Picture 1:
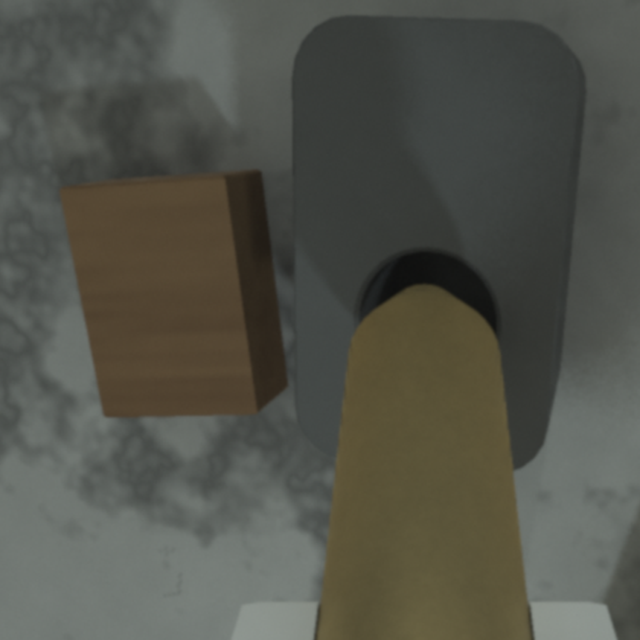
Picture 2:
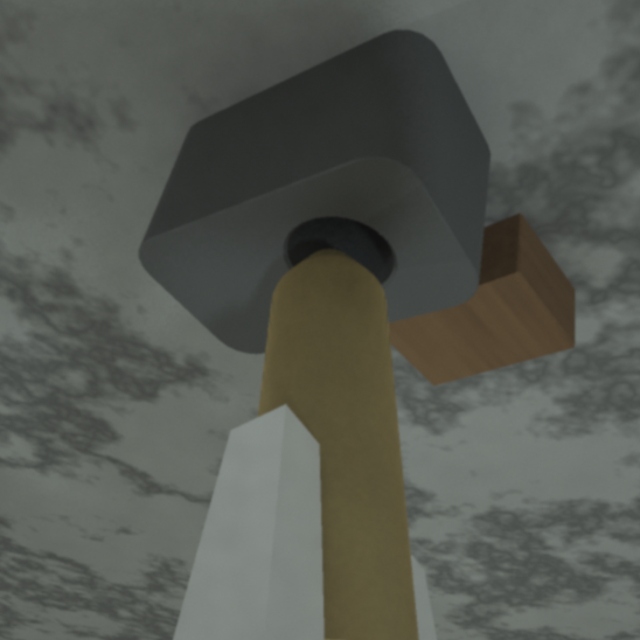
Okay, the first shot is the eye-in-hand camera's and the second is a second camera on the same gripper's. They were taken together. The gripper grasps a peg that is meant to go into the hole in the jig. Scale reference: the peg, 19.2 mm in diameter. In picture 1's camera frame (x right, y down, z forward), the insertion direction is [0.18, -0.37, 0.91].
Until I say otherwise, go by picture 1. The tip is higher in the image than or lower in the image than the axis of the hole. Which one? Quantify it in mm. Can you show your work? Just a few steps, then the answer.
Tip at (424, 317), hole at (426, 324)
Gap along the axis ≈ 2.9 mm
Pushed straight in, it lands at (427, 313)
Its miss has a component of 11.0 px up in the image
Scale that way ≈ 7.23 px/mm
Offset = 11.0 / 7.23 = 1.5 mm
So: 1.5 mm higher
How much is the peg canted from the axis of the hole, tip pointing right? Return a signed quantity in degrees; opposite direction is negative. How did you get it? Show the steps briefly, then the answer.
Tip at (424, 317)
50 mm back along its center line: (424, 575)
If it were straight, that would be at (324, 427)
The difference has a component of 88.9 px right
At about 10.55 px/mm, that's 88.9 / 10.55 = 8.4 mm
Its rear end leans asin(8.4 / 50) = 10° that way, so its tip points left
So: -10
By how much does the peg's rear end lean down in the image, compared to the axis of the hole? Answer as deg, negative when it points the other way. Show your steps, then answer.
Tip at (424, 317)
50 mm back along its center line: (424, 575)
If it were straight, that would be at (324, 427)
The difference has a component of 154.0 px down in the image
At about 10.0 px/mm, that's 154.0 / 10.0 = 15.4 mm
Its rear end leans asin(15.4 / 50) = 18° that way, so its tip points up in the image
So: 18
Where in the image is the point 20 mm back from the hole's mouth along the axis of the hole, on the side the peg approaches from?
(397, 357)
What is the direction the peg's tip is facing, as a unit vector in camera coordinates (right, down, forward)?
[0.00, -0.64, 0.77]
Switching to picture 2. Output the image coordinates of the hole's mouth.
(339, 260)
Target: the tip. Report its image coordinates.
(329, 273)
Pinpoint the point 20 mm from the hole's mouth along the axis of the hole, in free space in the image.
(319, 349)
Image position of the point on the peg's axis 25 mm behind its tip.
(328, 356)
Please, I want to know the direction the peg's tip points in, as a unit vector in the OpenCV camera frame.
[0.00, -0.64, 0.77]
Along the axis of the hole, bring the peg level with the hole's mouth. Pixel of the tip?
(332, 261)
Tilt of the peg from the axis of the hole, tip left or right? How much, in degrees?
6° left
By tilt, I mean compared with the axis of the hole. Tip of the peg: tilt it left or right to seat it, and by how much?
Right by 6°
